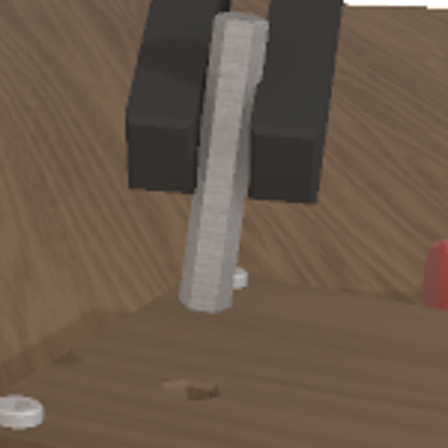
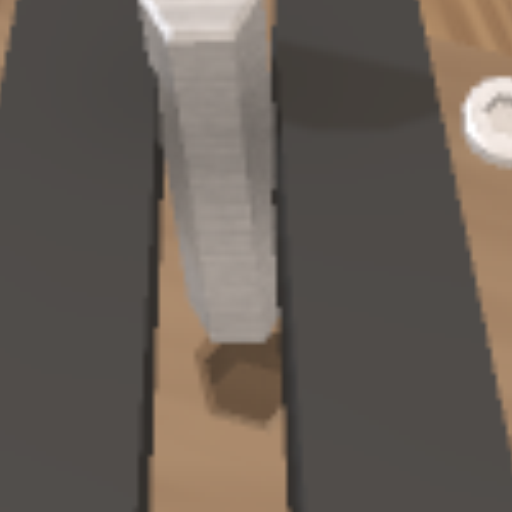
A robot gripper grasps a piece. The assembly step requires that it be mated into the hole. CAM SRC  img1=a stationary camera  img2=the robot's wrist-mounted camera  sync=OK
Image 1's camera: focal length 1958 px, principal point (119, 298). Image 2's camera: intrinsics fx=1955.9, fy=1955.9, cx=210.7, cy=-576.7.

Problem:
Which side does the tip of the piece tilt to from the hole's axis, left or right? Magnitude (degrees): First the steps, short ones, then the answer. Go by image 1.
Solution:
Tip at (204, 306)
30 mm back along its center line: (236, 63)
If it were straight, that would be at (222, 59)
The difference has a component of 13.7 px right
At about 8.63 px/mm, that's 13.7 / 8.63 = 1.6 mm
Its back end leans asin(1.6 / 30) = 3° that way, so its tip points left
Final answer: Left, 3°

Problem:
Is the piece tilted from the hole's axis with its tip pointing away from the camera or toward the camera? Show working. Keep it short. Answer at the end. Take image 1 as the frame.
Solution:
If it were straight, the piece would be seen about 73° from end-on
It's seen about 70° from end-on
Its back end leans 73 - 70 = 3° toward the camera, so its tip points away from the camera
Final answer: Away

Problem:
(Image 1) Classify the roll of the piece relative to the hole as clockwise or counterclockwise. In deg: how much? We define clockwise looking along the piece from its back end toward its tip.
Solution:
Counterclockwise, 15°
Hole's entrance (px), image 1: (190, 389)
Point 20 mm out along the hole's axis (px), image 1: (202, 232)
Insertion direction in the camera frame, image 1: [-0.06, 0.96, 0.29]
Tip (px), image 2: (238, 300)
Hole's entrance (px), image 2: (252, 368)
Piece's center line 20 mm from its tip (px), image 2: (219, 141)
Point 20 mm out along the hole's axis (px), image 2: (255, 242)
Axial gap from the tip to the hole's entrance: 10.9 mm
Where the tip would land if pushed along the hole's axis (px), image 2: (238, 365)
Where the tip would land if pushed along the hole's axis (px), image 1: (198, 391)
